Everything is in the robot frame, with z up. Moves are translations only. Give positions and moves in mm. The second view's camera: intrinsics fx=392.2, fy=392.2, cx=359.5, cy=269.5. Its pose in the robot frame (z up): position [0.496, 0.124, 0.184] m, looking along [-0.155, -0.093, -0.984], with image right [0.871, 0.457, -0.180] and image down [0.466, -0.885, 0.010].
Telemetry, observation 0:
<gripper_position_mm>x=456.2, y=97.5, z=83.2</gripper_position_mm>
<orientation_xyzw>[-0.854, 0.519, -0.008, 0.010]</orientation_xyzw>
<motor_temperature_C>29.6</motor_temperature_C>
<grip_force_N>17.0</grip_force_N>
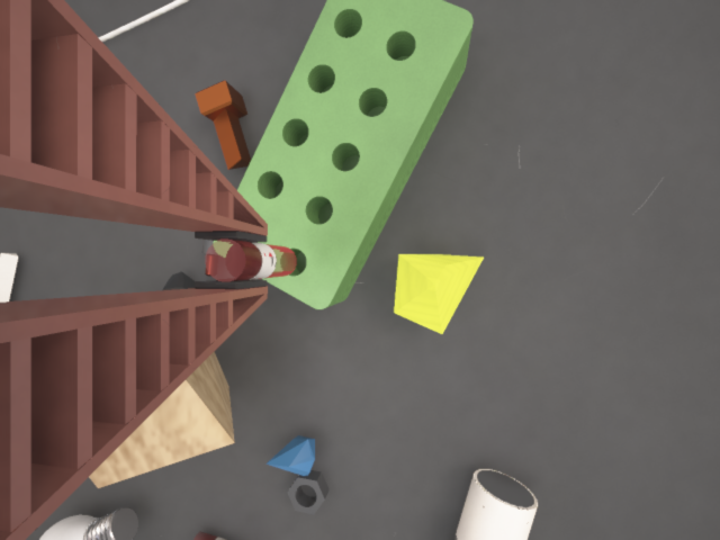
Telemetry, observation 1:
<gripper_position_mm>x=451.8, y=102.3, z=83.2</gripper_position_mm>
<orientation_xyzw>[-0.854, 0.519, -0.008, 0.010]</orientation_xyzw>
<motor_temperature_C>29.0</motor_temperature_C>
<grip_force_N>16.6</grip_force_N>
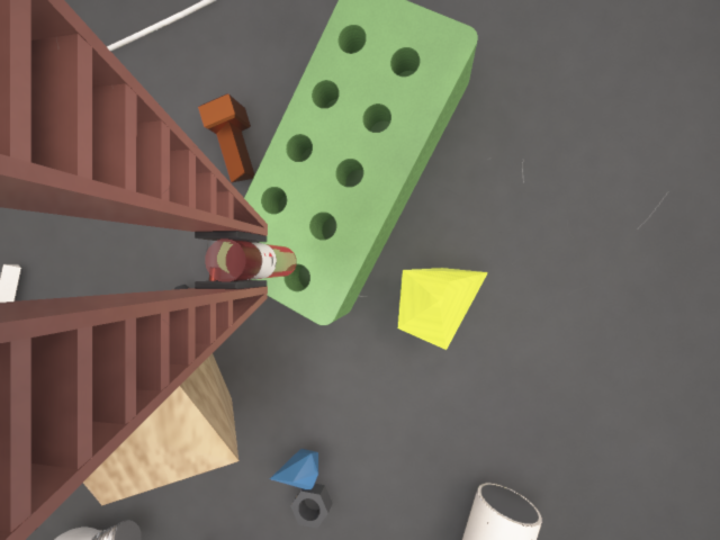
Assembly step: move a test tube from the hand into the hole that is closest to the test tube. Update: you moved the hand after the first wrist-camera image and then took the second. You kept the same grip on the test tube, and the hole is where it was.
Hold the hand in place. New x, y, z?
x=451.8, y=102.3, z=83.2
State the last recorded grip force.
16.6 N
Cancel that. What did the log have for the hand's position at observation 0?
x=456.2, y=97.5, z=83.2
